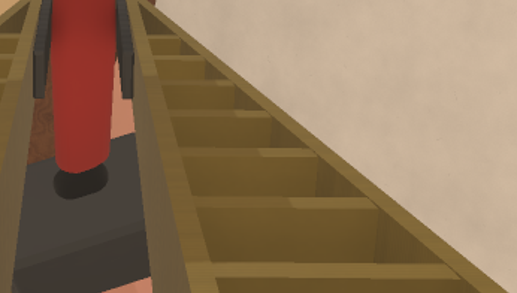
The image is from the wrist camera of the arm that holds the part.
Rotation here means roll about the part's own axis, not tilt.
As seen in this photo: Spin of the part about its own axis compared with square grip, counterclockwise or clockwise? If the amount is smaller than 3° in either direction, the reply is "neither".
counterclockwise
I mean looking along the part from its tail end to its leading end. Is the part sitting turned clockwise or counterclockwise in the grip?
counterclockwise
